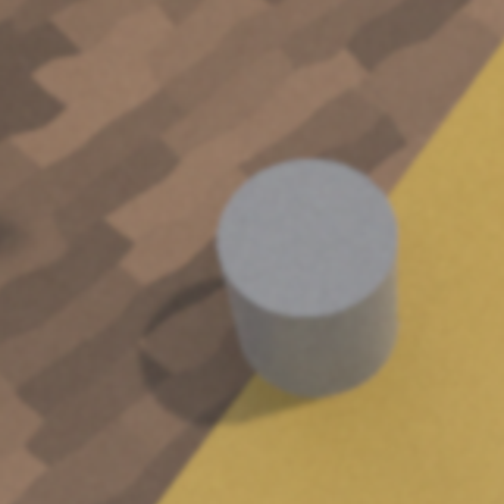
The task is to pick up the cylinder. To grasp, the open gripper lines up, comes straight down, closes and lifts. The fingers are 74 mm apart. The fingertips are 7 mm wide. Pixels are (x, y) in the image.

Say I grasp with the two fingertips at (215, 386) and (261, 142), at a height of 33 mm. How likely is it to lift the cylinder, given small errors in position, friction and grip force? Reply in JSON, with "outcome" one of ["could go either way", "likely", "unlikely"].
{"outcome": "could go either way"}
